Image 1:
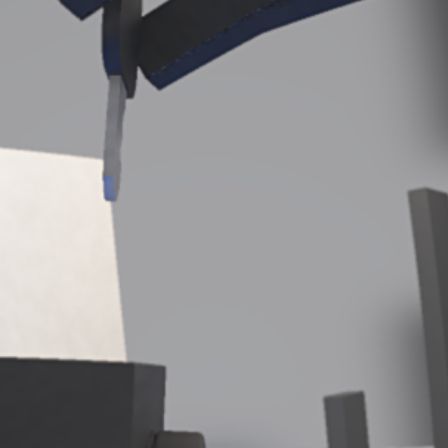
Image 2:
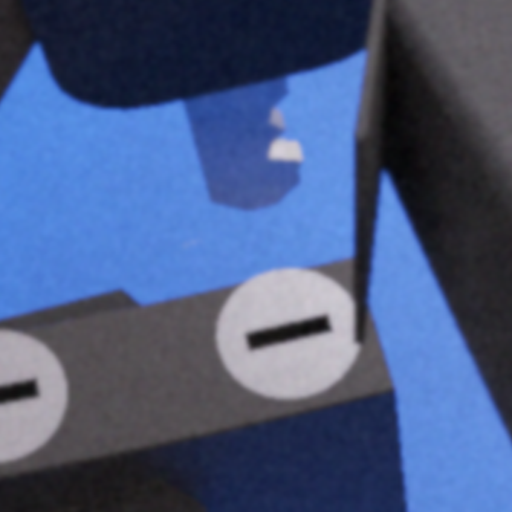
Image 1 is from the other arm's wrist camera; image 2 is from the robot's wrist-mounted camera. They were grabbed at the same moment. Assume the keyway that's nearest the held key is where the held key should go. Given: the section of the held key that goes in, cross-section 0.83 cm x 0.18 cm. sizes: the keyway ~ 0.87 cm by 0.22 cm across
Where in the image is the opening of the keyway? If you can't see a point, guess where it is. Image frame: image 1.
[107, 362]

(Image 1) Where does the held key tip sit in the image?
[110, 200]

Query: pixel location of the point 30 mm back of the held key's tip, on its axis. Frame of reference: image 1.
[122, 29]

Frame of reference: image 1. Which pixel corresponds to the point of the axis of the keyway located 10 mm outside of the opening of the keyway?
[110, 299]

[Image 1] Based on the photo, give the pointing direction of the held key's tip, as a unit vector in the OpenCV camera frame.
[-0.05, 1.00, 0.03]

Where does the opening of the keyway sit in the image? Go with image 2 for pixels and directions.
[288, 332]

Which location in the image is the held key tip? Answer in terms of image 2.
[259, 199]

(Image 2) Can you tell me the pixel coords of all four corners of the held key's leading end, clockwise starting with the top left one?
[243, 194], [271, 187], [276, 205], [248, 212]

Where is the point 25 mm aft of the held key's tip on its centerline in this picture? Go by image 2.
[224, 35]

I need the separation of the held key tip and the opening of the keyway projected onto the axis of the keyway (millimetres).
26 mm

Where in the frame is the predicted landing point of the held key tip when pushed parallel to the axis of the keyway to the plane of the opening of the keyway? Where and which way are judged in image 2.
[287, 323]

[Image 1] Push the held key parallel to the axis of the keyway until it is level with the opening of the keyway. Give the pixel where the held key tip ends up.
[101, 362]

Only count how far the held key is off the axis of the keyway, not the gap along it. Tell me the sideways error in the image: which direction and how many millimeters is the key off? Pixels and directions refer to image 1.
Left, 1 mm

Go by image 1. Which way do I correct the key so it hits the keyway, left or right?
right

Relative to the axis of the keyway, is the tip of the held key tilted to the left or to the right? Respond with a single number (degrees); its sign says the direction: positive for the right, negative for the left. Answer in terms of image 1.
0

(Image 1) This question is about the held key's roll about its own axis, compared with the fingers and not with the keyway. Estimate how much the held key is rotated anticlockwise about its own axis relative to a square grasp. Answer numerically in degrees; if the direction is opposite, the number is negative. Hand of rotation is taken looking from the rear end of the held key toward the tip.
18
